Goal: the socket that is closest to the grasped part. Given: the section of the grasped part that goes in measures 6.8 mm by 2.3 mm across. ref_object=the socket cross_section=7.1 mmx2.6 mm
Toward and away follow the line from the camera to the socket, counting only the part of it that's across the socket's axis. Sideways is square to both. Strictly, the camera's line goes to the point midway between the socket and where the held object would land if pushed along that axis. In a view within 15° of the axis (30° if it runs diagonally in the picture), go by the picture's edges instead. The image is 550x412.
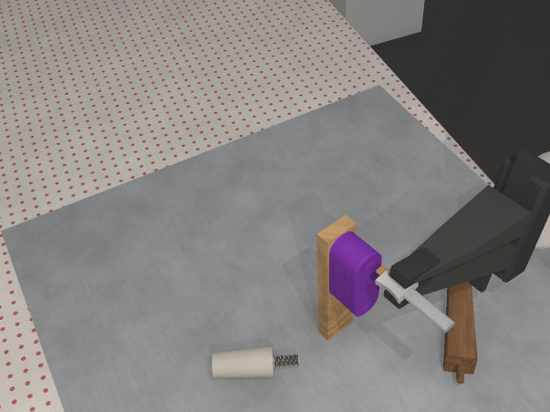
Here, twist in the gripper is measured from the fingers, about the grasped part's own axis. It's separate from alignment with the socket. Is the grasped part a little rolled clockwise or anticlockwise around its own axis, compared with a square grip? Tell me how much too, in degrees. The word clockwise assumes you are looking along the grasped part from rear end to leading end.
Can't tell exactly from this view: somewhere between 7 degrees clockwise and 39 degrees anticlockwise. I'd look again from closer, or from another side.
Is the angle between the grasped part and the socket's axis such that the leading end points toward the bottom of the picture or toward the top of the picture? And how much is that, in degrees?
0 degrees
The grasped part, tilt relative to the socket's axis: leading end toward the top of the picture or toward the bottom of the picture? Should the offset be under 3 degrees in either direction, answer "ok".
ok
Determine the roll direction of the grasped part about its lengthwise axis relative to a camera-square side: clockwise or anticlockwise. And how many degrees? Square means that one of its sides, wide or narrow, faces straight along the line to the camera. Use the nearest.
Unclear from this view: somewhere between 54 degrees clockwise and 7 degrees clockwise. A closer look or another angle would help.
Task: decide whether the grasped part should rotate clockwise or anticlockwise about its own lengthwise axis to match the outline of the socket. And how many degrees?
Hard to tell from this view: somewhere between 19 degrees clockwise and 27 degrees anticlockwise. A closer look or another angle would help.
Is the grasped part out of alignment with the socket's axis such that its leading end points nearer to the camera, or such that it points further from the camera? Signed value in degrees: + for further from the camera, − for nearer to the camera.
0
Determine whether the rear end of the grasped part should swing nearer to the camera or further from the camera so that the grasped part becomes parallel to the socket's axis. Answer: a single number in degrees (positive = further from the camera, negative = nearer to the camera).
0
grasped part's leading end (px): [379, 268]
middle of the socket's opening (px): [368, 265]
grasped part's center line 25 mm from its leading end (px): [406, 291]
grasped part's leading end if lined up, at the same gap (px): [375, 270]
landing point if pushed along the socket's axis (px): [372, 262]
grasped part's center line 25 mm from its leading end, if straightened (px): [406, 291]
